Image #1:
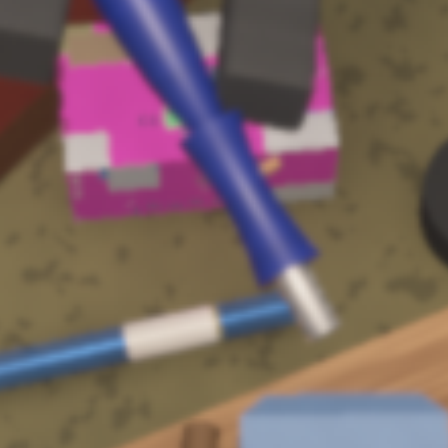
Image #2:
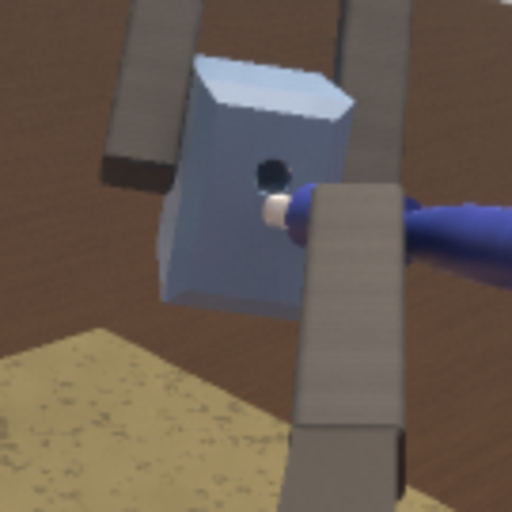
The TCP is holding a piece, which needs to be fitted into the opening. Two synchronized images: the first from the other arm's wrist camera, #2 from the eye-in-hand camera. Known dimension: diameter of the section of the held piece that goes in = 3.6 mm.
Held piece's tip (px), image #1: [325, 334]
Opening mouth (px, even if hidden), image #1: [329, 409]
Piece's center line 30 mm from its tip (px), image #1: [177, 73]
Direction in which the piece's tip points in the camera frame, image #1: [0.49, 0.86, -0.14]
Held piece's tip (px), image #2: [275, 210]
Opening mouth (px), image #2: [272, 177]
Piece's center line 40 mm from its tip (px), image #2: [508, 248]
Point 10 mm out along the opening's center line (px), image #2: [279, 189]
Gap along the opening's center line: 7.9 mm
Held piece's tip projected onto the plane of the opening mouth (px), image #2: [269, 199]
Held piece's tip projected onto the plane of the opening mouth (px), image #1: [327, 414]
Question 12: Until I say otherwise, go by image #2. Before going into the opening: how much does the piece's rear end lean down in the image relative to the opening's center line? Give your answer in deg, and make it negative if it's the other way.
-2
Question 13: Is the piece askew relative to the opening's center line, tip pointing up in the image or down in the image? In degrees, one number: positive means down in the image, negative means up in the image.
2
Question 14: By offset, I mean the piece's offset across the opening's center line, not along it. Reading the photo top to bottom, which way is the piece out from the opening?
Toward the bottom
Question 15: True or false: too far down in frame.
True
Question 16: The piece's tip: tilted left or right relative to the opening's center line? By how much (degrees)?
Left, 30 degrees
